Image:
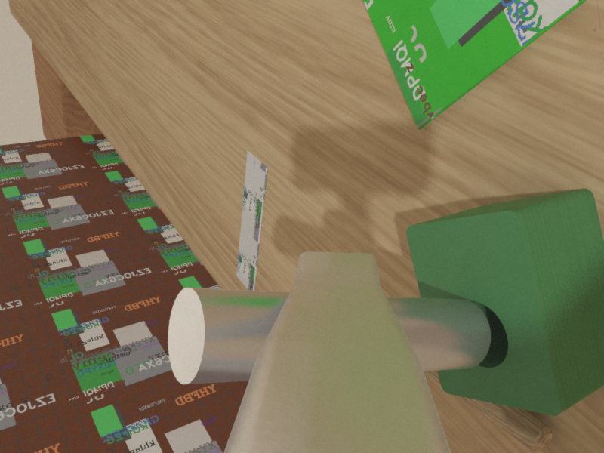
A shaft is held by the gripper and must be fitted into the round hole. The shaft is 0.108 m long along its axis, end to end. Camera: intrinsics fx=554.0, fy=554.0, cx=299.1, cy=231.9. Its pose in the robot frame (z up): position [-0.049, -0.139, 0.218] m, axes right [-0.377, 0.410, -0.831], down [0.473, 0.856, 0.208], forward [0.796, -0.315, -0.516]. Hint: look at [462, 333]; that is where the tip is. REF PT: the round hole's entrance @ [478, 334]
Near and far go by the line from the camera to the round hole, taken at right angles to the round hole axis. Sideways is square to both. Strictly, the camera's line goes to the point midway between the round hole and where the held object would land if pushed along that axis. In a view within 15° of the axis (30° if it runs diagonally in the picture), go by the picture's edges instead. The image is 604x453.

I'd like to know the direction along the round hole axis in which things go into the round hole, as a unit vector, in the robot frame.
[0.00, 0.00, -1.00]
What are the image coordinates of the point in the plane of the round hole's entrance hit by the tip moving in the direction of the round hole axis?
[471, 329]
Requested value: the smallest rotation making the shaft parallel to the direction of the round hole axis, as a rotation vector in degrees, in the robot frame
[-15, 9, 0]
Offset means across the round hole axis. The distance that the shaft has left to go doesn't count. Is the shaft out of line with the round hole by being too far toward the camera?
No
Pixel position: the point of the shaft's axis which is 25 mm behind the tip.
[413, 334]
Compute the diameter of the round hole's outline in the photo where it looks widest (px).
72
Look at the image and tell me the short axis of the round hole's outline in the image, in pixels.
49
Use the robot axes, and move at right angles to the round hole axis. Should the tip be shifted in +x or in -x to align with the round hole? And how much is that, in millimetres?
2 mm -x
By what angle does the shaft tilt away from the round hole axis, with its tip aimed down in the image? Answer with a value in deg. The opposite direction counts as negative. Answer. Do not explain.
15
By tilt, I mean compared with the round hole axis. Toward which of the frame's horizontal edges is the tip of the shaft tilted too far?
Toward the bottom edge
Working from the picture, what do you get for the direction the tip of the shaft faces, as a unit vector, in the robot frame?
[0.16, 0.25, -0.95]
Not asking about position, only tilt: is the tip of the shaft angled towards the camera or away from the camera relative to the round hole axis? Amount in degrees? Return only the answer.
9 deg away
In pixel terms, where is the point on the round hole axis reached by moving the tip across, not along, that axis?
[469, 338]
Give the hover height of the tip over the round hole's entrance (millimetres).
5
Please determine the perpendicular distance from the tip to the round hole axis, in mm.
3
